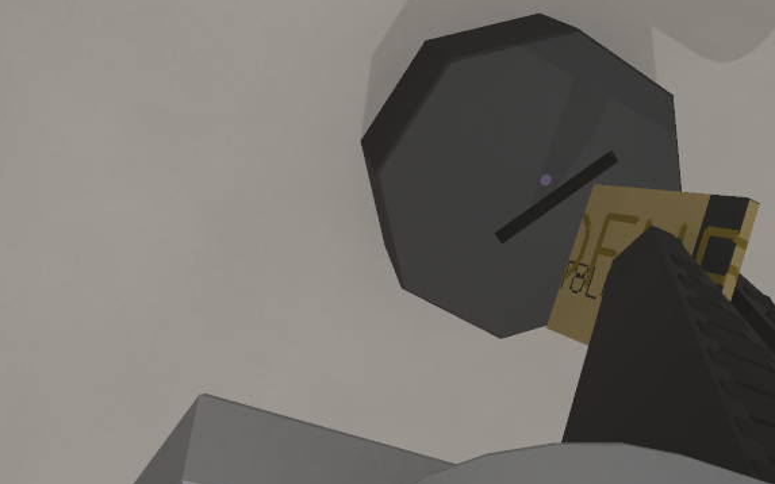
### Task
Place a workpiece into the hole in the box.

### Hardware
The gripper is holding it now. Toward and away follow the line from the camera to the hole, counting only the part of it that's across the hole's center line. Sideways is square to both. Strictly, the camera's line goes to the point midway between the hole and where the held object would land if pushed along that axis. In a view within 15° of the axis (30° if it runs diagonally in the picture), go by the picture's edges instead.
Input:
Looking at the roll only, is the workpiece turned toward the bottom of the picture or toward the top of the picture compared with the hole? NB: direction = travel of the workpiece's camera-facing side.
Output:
Down
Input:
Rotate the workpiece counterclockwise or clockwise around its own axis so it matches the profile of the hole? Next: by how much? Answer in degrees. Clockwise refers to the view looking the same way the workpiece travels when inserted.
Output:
29 deg clockwise
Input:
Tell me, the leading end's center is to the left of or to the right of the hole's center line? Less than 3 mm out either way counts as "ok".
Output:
Left
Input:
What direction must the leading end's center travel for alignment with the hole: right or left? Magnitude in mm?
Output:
5 mm right
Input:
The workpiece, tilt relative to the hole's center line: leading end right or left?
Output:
Left
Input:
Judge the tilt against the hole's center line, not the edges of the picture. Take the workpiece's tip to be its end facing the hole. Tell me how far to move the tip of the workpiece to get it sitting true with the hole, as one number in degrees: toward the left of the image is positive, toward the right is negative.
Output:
-19°
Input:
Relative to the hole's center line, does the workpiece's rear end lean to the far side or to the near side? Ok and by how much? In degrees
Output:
4 deg to the near side
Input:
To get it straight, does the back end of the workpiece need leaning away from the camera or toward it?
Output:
Away from the camera
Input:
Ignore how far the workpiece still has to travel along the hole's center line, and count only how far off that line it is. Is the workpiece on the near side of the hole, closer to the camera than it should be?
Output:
No
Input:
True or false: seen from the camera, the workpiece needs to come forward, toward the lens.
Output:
True
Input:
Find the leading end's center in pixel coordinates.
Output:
(574, 257)
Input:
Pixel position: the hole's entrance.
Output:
(556, 197)
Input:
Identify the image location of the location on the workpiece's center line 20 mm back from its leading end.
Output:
(659, 277)
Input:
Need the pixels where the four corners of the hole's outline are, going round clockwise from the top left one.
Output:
(494, 233), (611, 149), (618, 161), (502, 244)
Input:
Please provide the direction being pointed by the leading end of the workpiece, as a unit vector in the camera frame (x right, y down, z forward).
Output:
[-0.37, 0.01, 0.93]
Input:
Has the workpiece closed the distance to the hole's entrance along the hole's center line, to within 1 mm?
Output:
No
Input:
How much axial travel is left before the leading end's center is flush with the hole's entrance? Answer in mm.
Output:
11 mm
